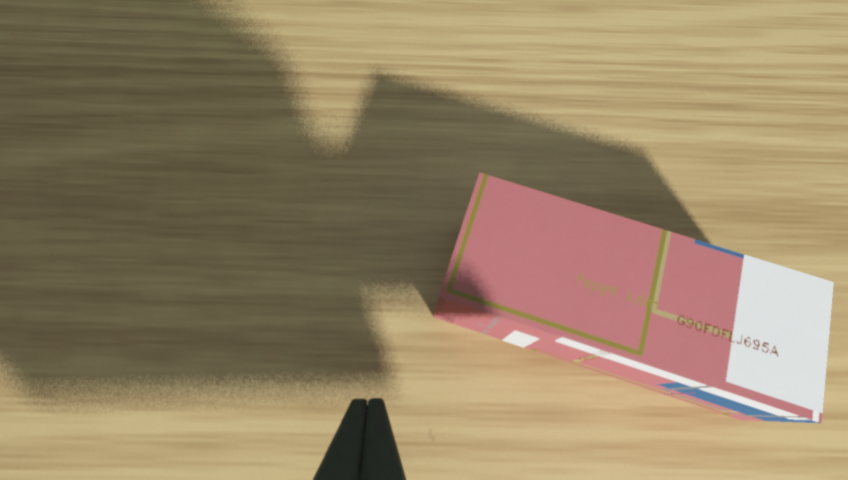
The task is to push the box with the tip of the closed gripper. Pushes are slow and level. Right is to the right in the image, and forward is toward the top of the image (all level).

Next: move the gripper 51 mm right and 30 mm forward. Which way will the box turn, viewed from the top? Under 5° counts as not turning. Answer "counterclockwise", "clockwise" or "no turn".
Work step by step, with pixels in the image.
The push goes from (368, 408) to (577, 279).
In the image, it goes mostly right.
The center of mass is at (615, 301). Projected to the push's height, it's at (607, 305).
The push's line passes above the center of mass.
Pushing right, above the center of mass, turns it clockwise.
Answer: clockwise

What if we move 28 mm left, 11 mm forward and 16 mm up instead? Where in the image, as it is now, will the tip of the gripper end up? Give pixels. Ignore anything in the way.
(224, 351)
